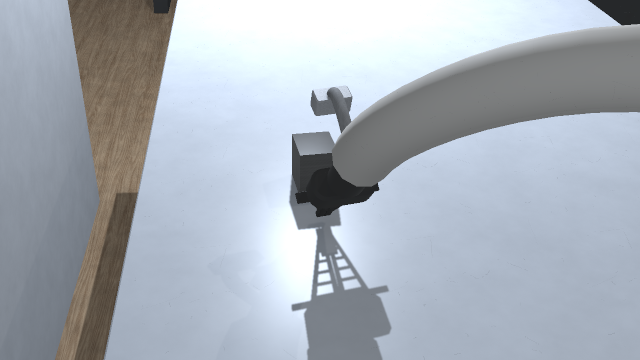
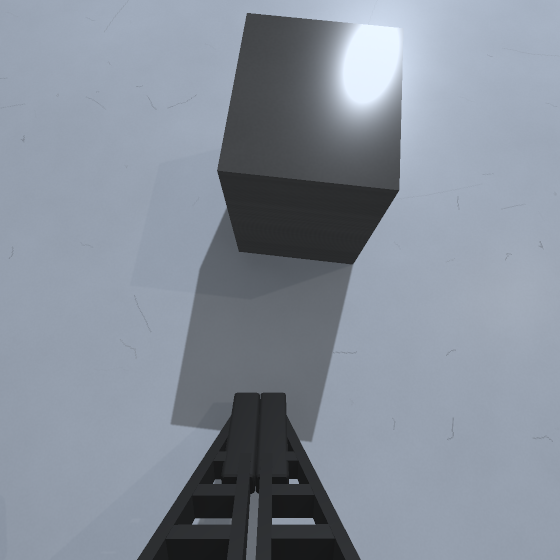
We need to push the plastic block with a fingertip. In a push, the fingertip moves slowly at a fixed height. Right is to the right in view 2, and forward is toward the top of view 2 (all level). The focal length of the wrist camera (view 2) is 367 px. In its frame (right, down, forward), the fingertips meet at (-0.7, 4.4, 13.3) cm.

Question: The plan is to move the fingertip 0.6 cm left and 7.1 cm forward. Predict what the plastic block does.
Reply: It slides, and turns clockwise by about 10° (seen from above).

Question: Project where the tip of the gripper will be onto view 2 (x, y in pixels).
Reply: (248, 221)

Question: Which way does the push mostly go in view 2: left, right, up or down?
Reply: up
